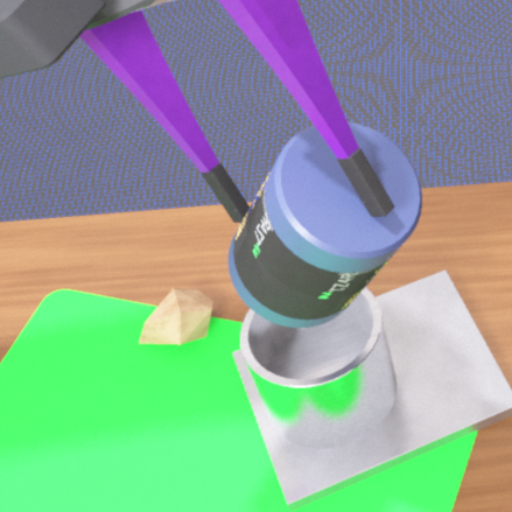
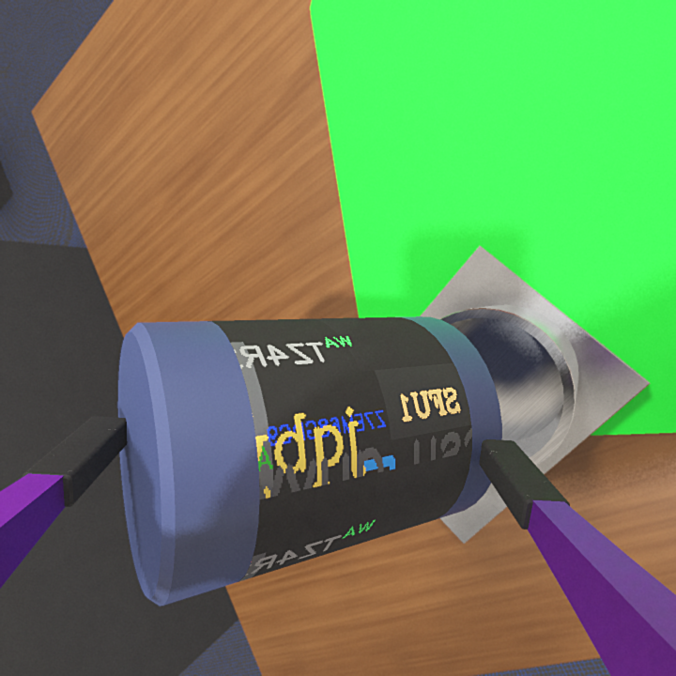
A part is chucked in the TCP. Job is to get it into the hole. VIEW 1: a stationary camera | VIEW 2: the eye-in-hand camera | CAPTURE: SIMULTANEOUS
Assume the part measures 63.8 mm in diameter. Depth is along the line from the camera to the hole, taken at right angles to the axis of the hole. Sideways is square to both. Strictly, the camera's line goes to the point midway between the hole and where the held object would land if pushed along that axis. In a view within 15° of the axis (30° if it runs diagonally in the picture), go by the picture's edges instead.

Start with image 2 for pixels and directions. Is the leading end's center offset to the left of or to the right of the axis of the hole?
Left
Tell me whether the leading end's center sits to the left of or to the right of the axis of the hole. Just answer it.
Left
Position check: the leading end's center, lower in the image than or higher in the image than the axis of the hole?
Higher
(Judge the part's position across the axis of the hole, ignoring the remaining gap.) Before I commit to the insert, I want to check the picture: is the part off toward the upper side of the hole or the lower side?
It's off toward the upper side in the picture.
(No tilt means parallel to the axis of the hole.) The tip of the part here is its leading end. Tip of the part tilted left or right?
Right
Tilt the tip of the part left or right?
Left
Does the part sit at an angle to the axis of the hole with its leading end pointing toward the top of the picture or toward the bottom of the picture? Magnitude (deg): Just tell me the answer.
0°
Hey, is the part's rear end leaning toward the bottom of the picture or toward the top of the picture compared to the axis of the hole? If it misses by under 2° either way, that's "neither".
neither
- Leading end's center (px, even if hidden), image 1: (294, 266)
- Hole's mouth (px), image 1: (311, 326)
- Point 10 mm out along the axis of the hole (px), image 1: (307, 315)
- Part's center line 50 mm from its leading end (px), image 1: (324, 225)
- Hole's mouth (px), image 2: (480, 393)
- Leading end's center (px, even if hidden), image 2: (428, 412)
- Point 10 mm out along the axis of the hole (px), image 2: (475, 397)
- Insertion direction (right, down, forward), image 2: [0.46, -0.08, 0.88]
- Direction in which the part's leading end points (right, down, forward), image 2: [0.85, -0.04, 0.52]
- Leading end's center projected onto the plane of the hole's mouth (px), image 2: (467, 383)
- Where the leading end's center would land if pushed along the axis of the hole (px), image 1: (316, 335)
